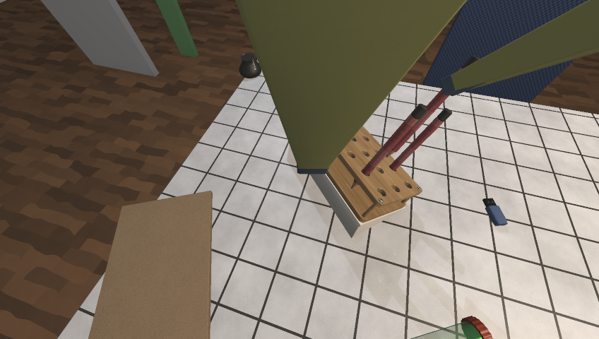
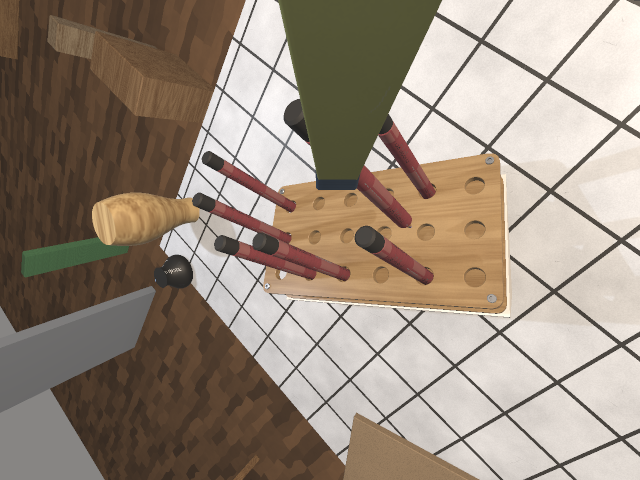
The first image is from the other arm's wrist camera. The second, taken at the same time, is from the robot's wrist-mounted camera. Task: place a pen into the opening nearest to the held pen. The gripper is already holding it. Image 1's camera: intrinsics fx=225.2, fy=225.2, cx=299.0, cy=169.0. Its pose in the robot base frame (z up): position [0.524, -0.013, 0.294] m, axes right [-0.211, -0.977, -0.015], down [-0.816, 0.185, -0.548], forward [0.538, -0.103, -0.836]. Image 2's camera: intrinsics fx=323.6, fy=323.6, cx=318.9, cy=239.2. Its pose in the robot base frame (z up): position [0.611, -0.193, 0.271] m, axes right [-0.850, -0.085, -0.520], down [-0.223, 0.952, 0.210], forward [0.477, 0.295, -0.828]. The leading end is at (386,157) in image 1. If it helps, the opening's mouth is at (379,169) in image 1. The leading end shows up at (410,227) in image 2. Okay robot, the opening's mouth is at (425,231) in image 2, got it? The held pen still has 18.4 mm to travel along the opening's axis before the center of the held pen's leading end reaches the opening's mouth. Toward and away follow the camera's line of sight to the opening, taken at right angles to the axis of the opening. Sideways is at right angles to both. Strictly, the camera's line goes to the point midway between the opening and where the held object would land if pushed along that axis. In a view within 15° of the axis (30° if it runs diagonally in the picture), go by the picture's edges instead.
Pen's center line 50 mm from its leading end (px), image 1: (416,124)
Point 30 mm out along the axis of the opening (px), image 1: (395,152)
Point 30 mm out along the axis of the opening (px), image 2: (412,217)
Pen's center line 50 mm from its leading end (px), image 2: (380,196)
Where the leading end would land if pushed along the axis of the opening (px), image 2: (418,235)
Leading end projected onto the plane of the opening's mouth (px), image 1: (376,167)
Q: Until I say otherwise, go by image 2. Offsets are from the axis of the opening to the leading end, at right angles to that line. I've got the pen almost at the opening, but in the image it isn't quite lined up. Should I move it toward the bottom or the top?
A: top
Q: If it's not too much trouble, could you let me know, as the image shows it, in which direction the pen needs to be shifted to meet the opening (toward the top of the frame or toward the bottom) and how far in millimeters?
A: Toward the top of the frame, 2 mm
